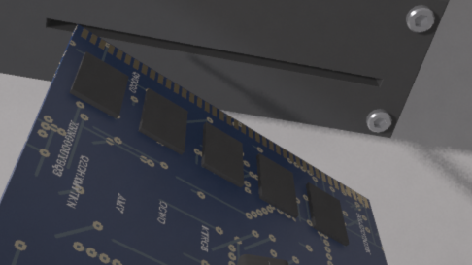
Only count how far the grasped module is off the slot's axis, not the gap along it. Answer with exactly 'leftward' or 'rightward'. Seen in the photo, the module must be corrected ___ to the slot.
leftward
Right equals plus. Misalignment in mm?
3.7 mm
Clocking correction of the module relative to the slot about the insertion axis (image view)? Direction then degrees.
CCW 24.5 deg
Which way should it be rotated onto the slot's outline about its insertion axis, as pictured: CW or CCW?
CCW
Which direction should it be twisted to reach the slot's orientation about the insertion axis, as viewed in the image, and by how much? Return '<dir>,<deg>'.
counterclockwise,24.5
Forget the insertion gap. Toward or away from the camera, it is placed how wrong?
Too far away from the camera
